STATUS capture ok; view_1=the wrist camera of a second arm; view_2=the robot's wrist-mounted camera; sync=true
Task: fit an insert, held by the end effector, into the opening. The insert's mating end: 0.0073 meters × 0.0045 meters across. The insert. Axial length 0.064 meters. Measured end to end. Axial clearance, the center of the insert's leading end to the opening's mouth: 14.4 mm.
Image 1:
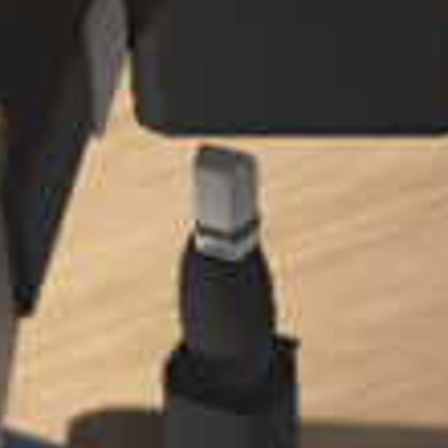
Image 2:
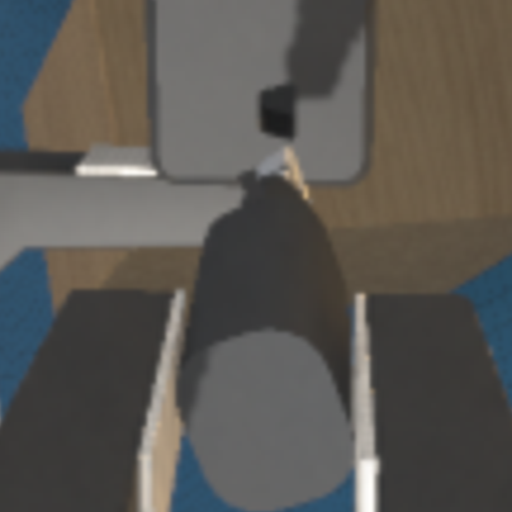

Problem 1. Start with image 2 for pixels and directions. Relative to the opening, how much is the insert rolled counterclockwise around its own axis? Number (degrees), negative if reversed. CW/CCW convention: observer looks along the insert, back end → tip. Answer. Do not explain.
20
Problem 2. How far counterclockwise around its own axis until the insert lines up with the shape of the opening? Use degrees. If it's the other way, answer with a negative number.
-20
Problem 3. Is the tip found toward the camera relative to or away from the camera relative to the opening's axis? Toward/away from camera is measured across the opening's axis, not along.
away
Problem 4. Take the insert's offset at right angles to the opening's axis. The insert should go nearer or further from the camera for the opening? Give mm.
Nearer, 3.8 mm.
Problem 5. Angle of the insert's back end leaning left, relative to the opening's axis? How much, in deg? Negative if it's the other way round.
0
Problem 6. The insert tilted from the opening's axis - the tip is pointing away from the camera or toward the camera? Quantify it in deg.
0°
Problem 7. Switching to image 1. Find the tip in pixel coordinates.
(220, 157)
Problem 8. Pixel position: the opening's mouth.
(251, 51)
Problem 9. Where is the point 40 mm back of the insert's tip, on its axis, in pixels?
(232, 417)
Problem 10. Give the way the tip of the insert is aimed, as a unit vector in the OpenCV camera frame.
[0.02, -0.87, -0.49]
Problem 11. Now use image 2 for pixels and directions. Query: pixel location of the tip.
(282, 177)
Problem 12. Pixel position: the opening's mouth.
(276, 111)
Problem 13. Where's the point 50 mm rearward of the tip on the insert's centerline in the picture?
(270, 352)
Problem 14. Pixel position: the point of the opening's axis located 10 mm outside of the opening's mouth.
(274, 134)
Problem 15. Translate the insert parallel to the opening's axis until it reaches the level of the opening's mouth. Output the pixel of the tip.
(284, 142)
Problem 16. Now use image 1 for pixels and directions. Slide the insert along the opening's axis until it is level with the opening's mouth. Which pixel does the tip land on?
(214, 45)
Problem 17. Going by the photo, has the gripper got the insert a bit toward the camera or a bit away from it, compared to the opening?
A bit away from the camera, 1.4 mm.
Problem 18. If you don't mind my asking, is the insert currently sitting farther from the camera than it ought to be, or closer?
farther
